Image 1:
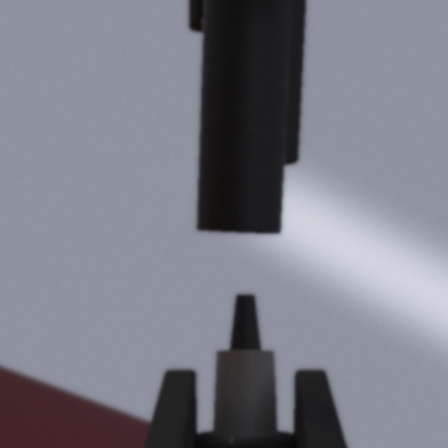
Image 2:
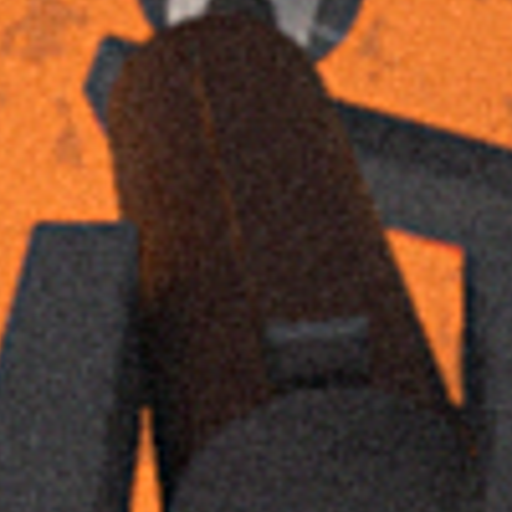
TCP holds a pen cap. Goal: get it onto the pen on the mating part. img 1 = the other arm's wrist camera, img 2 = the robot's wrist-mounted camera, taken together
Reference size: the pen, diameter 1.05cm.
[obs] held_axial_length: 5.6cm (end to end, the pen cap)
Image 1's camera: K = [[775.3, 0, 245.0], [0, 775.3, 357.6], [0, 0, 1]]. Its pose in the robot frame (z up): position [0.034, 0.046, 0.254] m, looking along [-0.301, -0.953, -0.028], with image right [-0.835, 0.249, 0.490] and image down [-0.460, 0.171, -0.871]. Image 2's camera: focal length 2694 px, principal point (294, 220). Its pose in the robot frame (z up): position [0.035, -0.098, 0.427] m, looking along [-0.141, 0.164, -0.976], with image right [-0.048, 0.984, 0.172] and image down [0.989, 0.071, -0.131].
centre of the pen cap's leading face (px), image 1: (238, 232)
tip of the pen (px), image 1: (245, 294)
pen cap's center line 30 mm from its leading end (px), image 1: (246, 36)
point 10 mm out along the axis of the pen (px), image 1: (245, 232)
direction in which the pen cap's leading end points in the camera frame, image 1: [-0.04, 0.99, 0.14]
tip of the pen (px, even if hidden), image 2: (231, 57)
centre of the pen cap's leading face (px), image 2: (218, 119)
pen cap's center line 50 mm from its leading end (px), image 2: (313, 474)
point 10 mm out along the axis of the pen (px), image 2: (221, 103)
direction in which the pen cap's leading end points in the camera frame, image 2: [-0.11, -0.34, 0.93]
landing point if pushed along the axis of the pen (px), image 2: (228, 73)
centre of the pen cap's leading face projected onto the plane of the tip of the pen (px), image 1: (238, 294)
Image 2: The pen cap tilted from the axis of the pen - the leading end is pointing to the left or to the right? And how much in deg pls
left, 8°
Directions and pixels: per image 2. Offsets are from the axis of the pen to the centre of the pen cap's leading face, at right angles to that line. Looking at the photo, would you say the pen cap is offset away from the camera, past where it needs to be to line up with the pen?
Yes
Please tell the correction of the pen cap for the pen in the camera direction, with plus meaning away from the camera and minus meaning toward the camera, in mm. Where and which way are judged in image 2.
-1 mm
